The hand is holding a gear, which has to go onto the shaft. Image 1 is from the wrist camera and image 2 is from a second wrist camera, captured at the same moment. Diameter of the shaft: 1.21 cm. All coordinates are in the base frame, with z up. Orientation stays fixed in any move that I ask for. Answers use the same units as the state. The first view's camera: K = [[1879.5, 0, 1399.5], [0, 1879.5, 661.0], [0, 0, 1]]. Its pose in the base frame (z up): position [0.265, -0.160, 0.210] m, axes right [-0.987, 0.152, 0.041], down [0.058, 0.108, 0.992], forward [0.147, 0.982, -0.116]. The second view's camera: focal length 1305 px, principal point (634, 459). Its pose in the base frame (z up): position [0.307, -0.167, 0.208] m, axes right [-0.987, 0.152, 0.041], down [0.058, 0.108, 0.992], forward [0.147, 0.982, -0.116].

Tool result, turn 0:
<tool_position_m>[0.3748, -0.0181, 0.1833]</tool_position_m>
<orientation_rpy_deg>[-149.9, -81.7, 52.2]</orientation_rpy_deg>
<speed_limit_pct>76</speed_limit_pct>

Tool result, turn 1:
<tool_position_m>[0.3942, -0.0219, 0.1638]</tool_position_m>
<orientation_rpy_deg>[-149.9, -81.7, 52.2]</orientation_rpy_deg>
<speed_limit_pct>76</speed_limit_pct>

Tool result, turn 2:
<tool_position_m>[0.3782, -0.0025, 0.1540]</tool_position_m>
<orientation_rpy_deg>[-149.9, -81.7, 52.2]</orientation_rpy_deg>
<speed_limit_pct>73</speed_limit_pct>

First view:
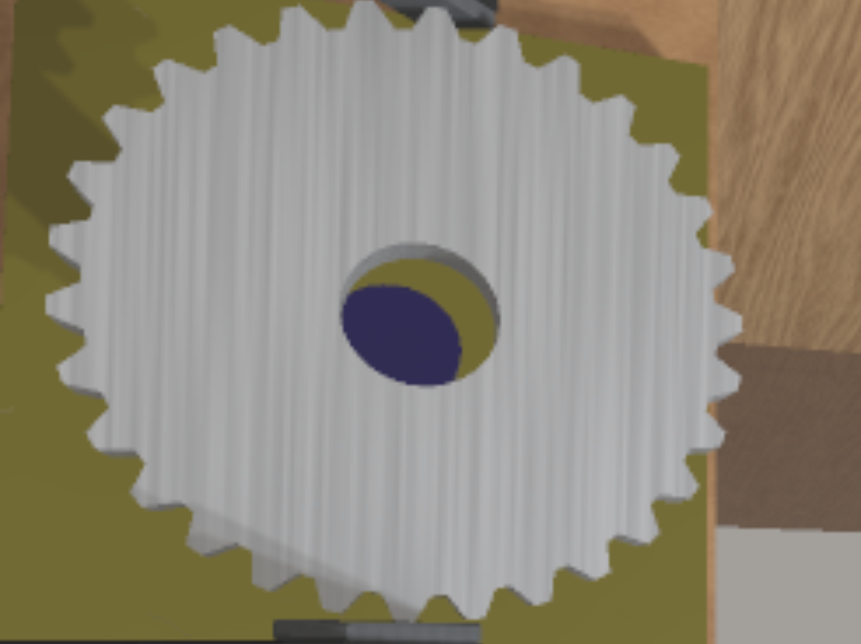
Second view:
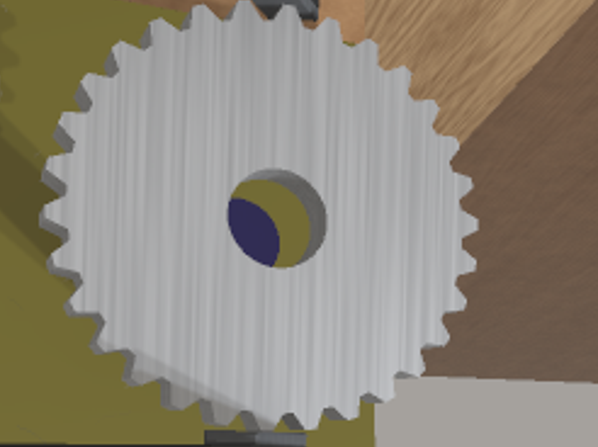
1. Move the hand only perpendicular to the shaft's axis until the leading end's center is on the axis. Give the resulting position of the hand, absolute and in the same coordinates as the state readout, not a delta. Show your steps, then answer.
Now at [0.3782, -0.0025, 0.1540]
Move by [0.0016, -0.0013, 0.0002]
x: 0.3782 + 0.0016 = 0.3798
y: -0.0025 - 0.0013 = -0.0038
z: 0.1540 + 0.0002 = 0.1542
=> [0.3798, -0.0038, 0.1542]
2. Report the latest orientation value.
[-149.9, -81.7, 52.2]
